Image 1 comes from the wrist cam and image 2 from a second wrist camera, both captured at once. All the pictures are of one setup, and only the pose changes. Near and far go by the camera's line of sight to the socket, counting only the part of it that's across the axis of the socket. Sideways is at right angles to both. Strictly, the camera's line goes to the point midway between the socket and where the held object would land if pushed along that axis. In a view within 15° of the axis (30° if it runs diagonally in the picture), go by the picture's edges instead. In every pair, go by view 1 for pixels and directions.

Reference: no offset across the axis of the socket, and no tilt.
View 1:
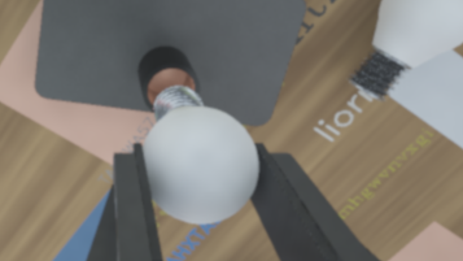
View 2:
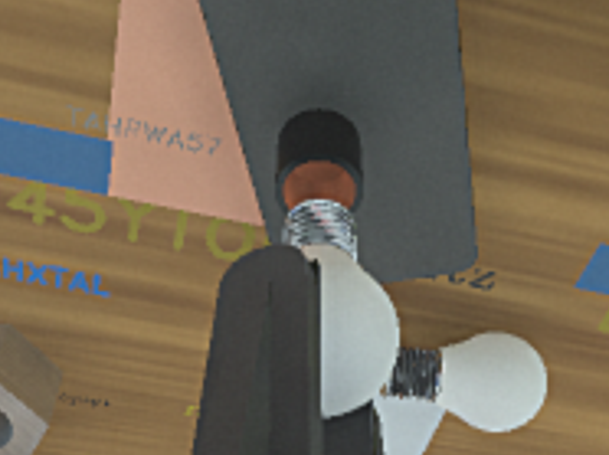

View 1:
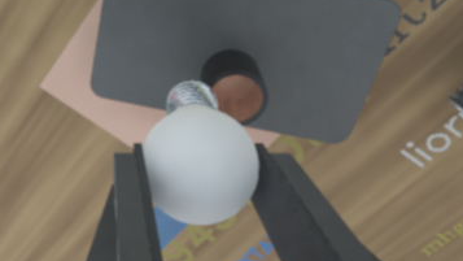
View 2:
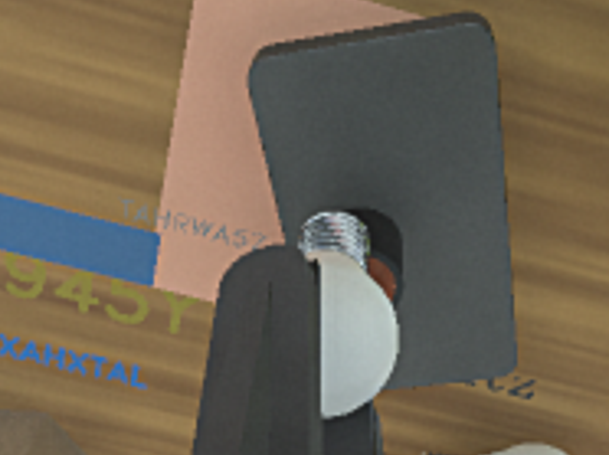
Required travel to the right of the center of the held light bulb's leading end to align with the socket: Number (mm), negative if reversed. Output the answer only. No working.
10.4
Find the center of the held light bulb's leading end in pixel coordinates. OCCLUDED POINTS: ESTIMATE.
(191, 101)
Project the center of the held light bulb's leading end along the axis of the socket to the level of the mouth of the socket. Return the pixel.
(191, 99)

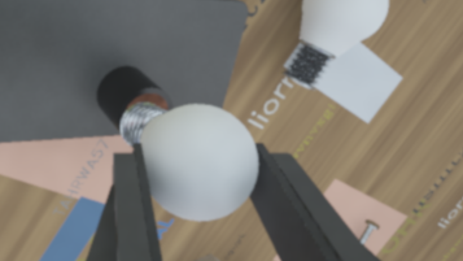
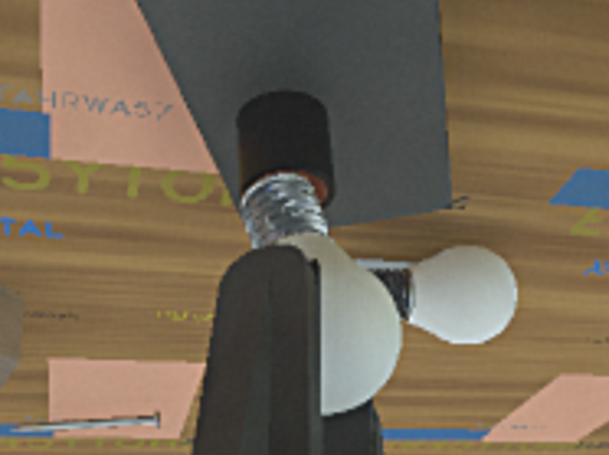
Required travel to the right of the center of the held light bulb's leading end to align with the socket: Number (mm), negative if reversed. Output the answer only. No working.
2.3
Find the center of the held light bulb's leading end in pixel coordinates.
(141, 124)
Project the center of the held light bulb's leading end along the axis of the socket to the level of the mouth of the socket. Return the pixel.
(138, 121)

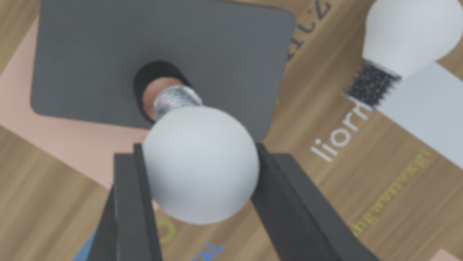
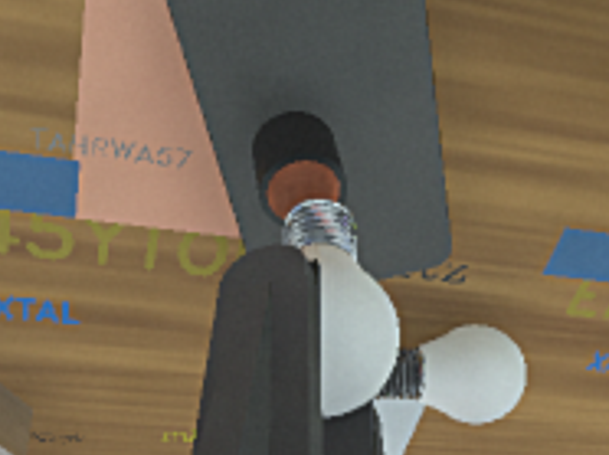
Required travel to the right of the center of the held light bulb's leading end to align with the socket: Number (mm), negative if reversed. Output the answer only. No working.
-1.6
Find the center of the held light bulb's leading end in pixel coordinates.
(177, 106)
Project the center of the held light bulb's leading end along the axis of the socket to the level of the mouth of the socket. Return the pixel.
(170, 96)

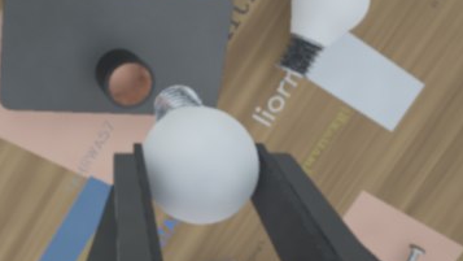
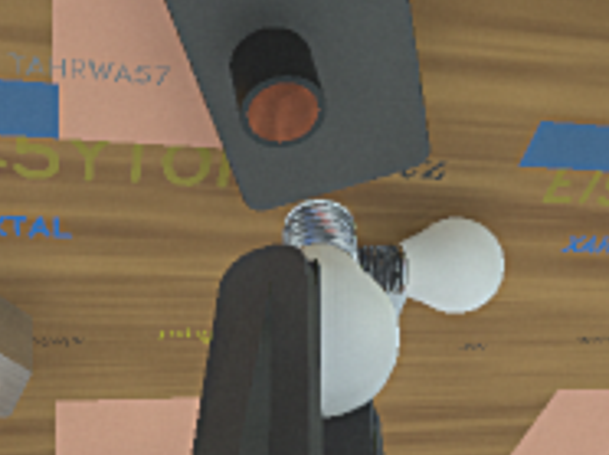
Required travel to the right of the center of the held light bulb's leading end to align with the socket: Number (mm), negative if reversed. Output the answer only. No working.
-5.8
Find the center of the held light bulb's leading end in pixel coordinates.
(177, 106)
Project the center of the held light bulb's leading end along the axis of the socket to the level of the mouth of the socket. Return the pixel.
(149, 81)
